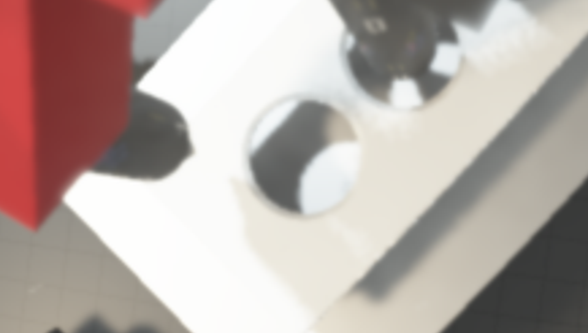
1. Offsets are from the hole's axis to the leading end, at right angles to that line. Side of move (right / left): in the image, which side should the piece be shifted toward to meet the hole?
Right
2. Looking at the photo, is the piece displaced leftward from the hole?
Yes
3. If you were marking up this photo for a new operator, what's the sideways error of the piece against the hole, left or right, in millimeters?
Left, 18 mm
